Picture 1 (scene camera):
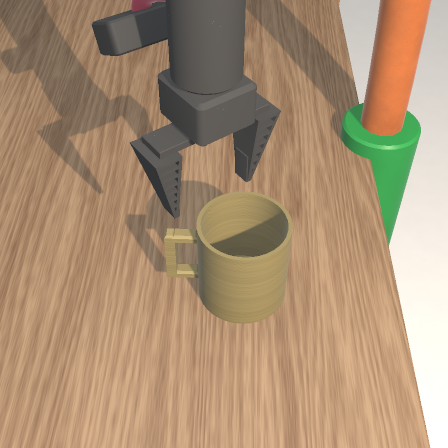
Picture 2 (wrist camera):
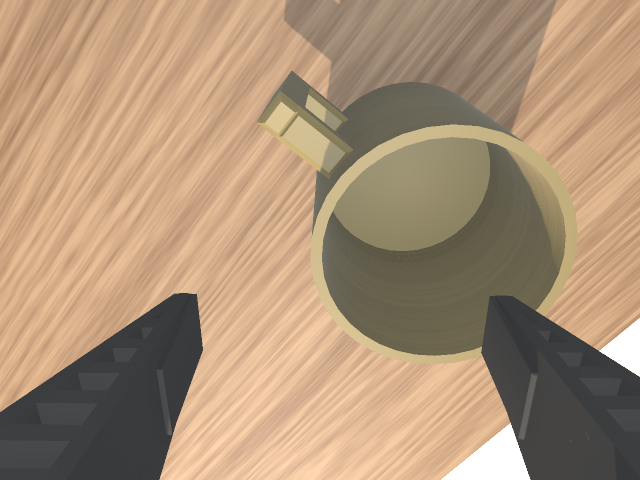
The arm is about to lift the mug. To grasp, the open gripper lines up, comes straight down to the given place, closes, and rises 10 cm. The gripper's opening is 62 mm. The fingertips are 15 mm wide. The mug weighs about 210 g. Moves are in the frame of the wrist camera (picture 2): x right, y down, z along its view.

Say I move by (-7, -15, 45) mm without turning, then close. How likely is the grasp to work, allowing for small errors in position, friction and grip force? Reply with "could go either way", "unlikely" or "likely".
could go either way

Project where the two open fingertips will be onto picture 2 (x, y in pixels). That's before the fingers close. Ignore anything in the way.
(210, 249) and (414, 250)
